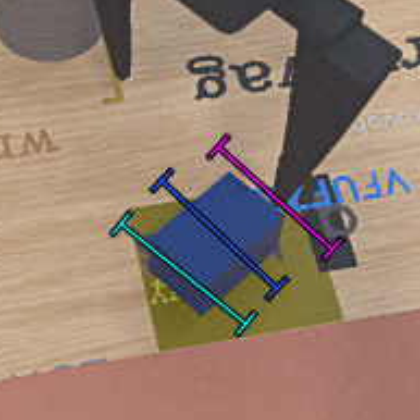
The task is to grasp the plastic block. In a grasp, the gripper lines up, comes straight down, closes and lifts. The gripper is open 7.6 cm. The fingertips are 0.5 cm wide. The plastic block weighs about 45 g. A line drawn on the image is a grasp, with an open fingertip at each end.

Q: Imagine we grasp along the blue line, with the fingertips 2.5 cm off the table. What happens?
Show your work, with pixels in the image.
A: Open fingertips: (161, 180) and (276, 288)
Way in: clear.
The fingers overlap it by 0.3 cm from their tips.
Width at the pads: 3.4 cm
Once gripped, the pads press on it head-on.
Weight: about 45 g
Center of mass: (215, 243), 0.1 cm horizontally from the middle of where it's gripped
The pads can hold that.
Answer: It's held firmly, and lifts cleanly.
